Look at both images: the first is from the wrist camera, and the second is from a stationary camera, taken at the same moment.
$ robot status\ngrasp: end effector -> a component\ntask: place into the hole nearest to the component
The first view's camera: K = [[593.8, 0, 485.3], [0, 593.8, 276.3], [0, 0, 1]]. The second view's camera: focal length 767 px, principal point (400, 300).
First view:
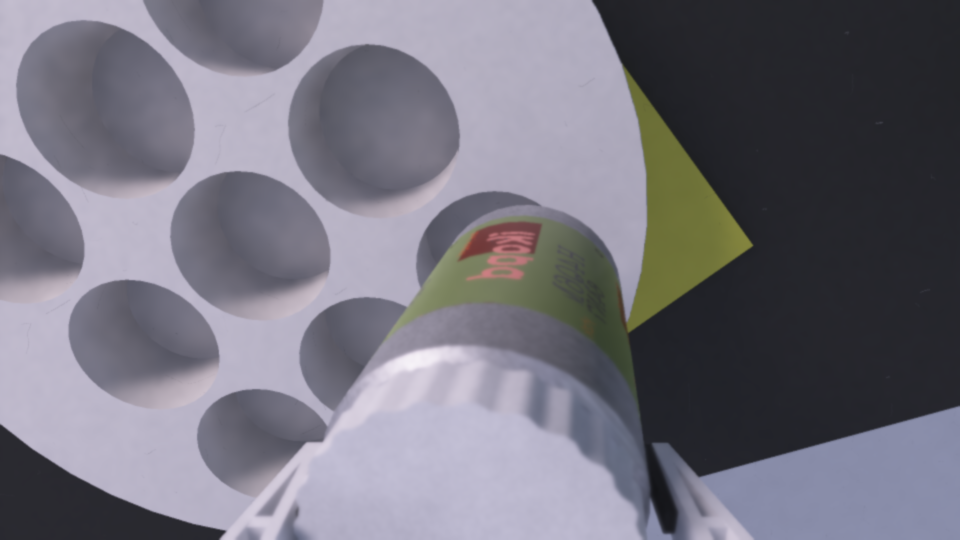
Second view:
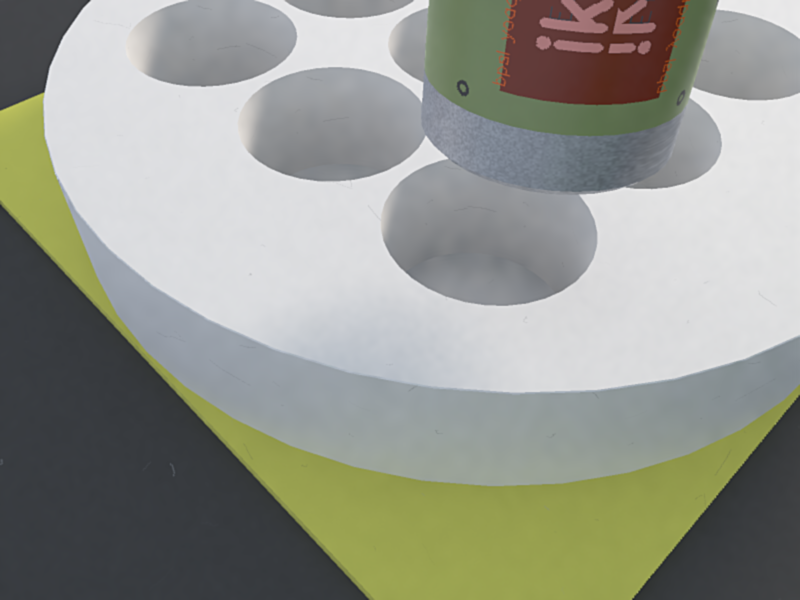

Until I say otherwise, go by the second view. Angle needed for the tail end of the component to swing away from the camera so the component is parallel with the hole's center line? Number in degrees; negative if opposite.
-9
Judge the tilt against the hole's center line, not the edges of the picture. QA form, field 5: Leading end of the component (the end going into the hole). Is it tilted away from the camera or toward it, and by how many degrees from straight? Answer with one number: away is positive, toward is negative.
-9°
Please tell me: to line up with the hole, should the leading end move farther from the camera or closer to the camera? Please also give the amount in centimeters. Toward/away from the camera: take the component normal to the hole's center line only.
farther, 0.83 cm
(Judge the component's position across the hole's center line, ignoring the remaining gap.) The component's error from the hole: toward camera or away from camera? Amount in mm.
Toward camera, 8.3 mm.
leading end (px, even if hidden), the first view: (528, 291)
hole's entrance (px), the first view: (494, 267)
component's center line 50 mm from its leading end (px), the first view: (510, 365)
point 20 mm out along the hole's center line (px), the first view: (495, 288)
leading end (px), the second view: (543, 132)
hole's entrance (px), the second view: (488, 223)
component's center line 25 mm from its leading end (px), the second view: (562, 28)
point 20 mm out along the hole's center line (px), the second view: (496, 169)
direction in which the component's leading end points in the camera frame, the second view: [-0.04, 0.77, 0.64]
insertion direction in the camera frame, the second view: [-0.02, 0.66, 0.76]
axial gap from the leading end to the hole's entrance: 3.96 cm
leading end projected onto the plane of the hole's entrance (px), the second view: (520, 249)
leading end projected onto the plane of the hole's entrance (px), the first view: (522, 249)
